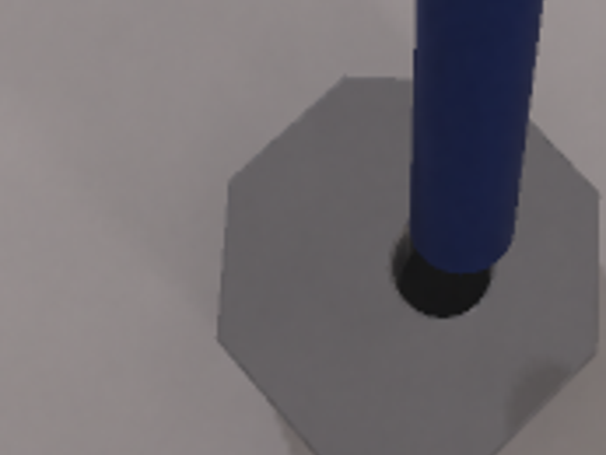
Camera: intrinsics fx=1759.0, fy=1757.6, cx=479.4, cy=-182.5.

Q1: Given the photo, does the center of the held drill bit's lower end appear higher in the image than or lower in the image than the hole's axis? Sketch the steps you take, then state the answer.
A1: Leading end at (461, 229), hole at (442, 265)
Gap along the axis ≈ 15.7 mm
Pushed straight in, it lands at (461, 242)
Its miss has a component of 22.4 px up in the image
Scale that way ≈ 8.19 px/mm
Offset = 22.4 / 8.19 = 2.7 mm
=> Higher
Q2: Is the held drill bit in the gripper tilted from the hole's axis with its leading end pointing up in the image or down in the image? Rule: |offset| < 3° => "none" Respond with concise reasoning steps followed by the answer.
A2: Leading end at (461, 229)
30 mm back along its center line: (472, 93)
If it were straight, that would be at (462, 198)
The difference has a component of 108.9 px up in the image
At about 9.81 px/mm, that's 108.9 / 9.81 = 11.1 mm
Its upper end leans asin(11.1 / 30) = 22° that way, so its leading end points down in the image
=> Down
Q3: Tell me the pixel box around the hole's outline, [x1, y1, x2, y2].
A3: [392, 213, 493, 317]
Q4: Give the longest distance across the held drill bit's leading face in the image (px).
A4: 84 px
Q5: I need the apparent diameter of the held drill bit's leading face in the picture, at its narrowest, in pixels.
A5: 76 px
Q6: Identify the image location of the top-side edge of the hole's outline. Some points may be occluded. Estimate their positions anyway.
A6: (443, 213)
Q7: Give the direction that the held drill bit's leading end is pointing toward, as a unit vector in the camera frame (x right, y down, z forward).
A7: [-0.05, 0.65, 0.76]
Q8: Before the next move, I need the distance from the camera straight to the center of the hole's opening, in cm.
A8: 22.7 cm
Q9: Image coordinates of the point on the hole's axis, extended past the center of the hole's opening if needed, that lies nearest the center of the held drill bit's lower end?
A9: (441, 253)
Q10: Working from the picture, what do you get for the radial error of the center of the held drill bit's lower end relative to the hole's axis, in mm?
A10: 3.6 mm
